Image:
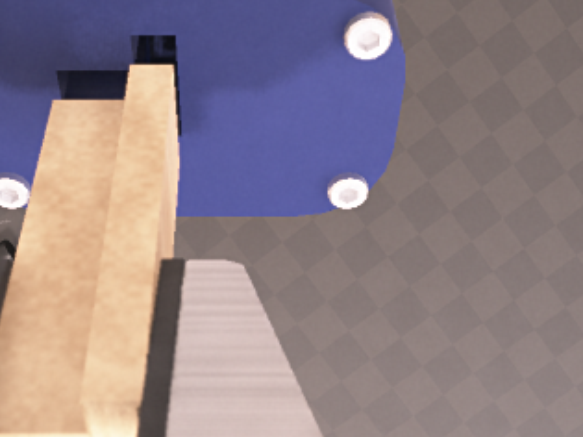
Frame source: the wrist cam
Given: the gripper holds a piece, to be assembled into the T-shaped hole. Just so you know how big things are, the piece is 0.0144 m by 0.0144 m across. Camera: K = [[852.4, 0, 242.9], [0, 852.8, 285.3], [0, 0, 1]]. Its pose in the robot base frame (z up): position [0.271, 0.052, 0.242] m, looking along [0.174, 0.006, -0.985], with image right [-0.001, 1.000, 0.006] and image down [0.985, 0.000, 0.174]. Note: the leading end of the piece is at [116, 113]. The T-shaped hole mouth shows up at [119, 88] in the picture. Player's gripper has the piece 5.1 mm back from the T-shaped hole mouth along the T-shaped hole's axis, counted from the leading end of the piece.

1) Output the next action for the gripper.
It's lined up and straight, so guide it straight in.

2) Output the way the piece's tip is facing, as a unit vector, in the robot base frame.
[-0.62, 0.00, -0.79]

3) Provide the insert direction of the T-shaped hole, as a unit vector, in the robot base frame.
[-0.62, 0.00, -0.79]

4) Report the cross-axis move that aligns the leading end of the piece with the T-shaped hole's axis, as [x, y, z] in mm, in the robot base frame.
[0.0, -0.2, 0.0]
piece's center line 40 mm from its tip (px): [73, 387]
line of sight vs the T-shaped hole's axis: 35.9 deg
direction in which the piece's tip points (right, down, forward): [0.00, -0.75, 0.67]
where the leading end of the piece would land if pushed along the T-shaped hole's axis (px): [120, 88]
